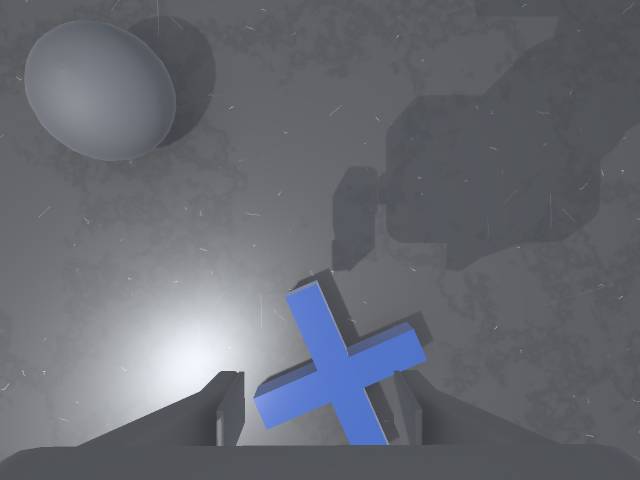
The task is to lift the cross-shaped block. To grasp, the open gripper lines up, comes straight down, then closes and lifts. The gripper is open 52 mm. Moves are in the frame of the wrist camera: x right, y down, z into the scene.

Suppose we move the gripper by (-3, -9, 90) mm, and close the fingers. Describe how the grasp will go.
It's held firmly, and lifts cleanly.

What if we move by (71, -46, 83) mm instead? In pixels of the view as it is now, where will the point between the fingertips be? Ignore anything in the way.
(442, 254)

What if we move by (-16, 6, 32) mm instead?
(283, 377)

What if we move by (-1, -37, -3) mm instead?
(316, 290)

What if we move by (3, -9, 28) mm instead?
(326, 345)

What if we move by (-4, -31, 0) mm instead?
(307, 308)

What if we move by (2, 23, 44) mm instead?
(324, 404)

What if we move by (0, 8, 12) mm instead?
(319, 402)
